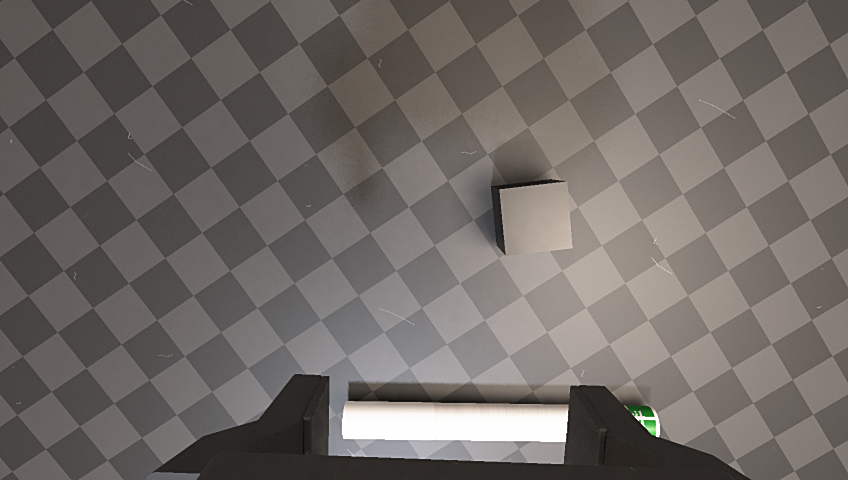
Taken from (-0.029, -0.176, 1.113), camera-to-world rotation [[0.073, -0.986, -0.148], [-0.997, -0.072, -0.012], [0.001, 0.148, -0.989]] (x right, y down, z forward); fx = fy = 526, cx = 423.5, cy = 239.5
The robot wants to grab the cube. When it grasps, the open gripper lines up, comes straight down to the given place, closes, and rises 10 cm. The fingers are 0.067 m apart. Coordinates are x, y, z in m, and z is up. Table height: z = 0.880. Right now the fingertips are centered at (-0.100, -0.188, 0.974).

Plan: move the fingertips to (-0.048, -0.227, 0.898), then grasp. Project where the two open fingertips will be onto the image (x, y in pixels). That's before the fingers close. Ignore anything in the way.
(461, 213) and (624, 219)

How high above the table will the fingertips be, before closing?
0.018 m

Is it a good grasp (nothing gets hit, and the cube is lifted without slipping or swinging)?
Yes.

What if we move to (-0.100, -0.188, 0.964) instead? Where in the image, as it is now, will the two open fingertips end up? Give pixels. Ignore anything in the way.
(334, 400) and (557, 409)

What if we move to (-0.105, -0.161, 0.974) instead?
(233, 424) and (470, 433)

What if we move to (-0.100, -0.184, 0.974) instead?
(313, 415) and (551, 424)
